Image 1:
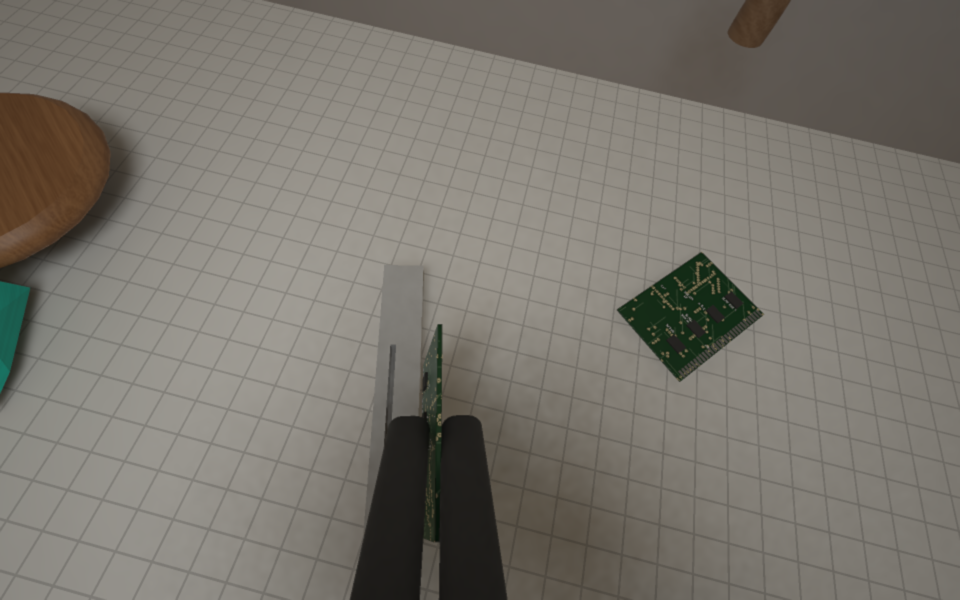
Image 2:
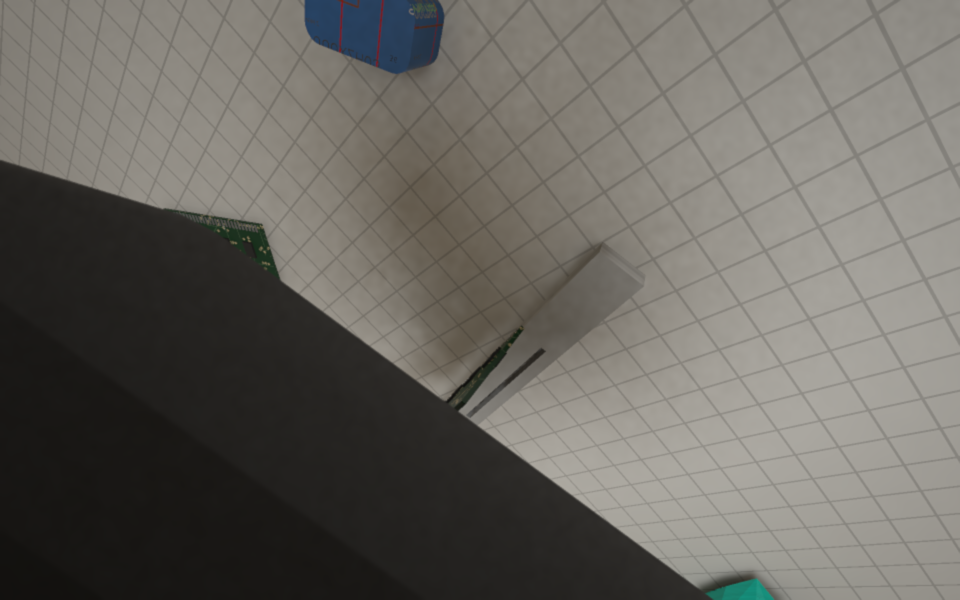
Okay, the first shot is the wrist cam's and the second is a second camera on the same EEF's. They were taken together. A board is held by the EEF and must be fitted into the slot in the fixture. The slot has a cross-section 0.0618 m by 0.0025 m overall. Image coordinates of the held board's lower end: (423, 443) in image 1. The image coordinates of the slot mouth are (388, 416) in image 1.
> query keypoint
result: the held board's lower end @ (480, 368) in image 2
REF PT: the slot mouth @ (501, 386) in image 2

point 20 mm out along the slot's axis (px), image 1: (382, 406)
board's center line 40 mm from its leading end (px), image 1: (437, 423)
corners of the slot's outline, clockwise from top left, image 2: (465, 415), (540, 347), (545, 351), (470, 418)
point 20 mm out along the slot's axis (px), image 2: (486, 420)
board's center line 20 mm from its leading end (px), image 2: (455, 400)
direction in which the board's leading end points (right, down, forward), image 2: [0.46, -0.45, 0.76]
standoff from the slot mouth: 1.03 cm
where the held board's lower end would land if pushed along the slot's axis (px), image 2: (489, 352)
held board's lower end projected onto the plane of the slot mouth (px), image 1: (424, 447)
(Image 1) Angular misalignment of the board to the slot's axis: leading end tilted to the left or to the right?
left
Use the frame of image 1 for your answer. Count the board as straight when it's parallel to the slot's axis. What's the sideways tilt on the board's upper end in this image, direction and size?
Right, 8°
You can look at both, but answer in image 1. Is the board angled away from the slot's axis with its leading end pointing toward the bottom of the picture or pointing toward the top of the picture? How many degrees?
down, 1 degree
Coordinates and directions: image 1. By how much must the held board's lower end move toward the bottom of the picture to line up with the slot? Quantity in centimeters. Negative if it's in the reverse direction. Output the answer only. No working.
-1.16
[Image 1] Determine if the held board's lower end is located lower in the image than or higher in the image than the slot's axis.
lower
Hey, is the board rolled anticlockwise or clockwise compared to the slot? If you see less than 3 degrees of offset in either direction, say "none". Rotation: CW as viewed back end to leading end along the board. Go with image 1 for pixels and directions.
none
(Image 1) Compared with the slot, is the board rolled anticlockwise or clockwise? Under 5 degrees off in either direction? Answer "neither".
neither
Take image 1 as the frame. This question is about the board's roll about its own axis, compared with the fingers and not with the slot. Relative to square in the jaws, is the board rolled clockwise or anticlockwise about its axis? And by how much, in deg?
0 degrees
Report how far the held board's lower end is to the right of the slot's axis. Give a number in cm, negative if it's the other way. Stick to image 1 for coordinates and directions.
1.47
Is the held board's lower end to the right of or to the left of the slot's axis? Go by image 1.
right
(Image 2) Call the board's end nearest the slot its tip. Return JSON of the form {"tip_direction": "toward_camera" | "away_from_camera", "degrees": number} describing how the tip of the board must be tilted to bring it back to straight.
{"tip_direction": "toward_camera", "degrees": 2}
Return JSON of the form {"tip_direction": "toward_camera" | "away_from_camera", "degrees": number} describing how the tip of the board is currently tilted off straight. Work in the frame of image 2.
{"tip_direction": "away_from_camera", "degrees": 2}
